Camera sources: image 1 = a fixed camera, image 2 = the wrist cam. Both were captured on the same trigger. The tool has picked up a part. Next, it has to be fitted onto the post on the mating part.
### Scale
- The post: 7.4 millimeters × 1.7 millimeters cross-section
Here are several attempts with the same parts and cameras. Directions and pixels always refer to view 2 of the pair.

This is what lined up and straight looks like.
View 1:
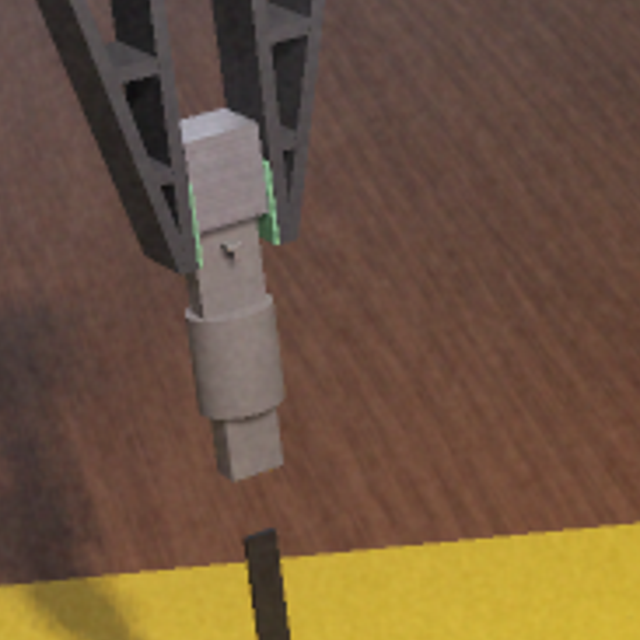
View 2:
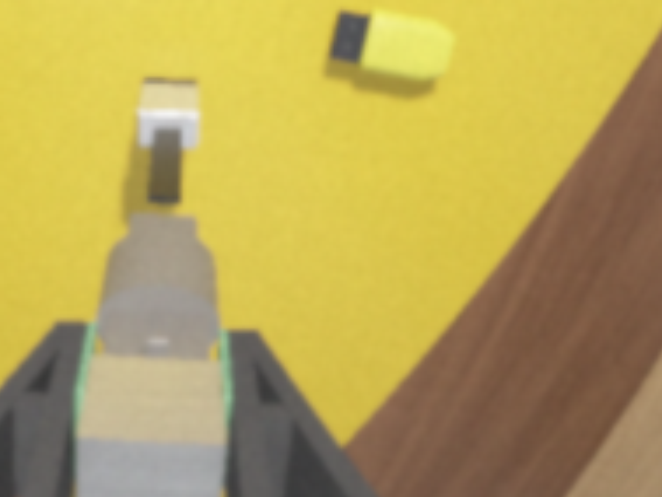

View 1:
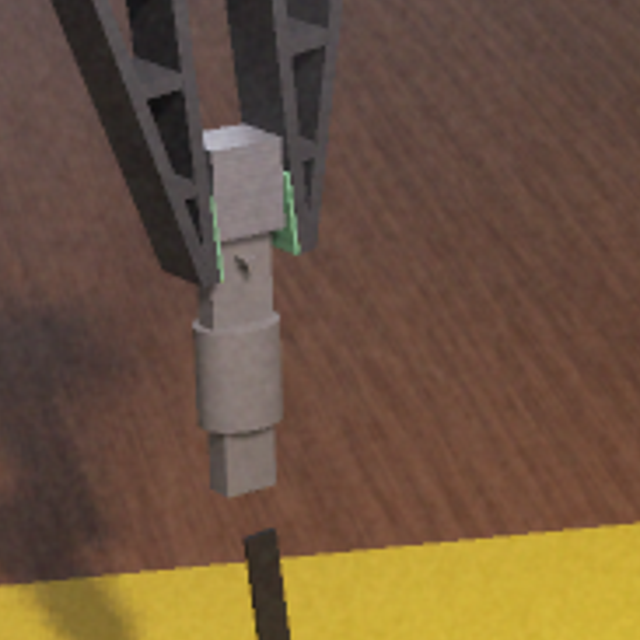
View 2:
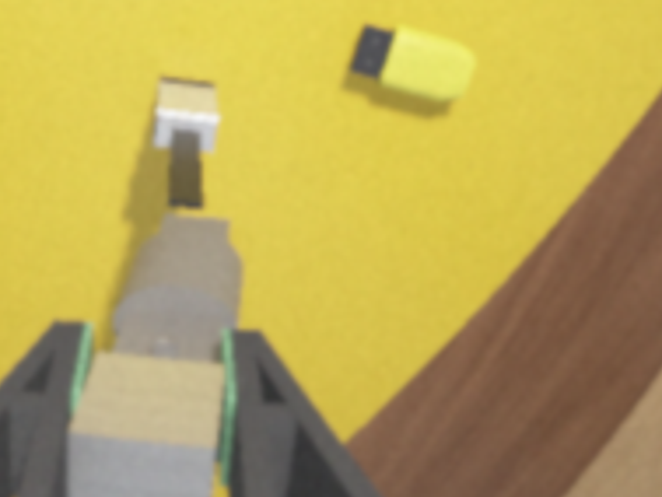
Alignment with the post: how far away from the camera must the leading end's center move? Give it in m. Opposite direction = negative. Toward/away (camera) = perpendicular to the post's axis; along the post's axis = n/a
-0.0008

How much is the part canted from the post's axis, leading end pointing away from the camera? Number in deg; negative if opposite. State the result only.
+1

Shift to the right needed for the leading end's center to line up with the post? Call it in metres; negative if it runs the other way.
-0.0020

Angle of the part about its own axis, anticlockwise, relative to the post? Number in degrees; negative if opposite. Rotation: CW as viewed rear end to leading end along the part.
+5
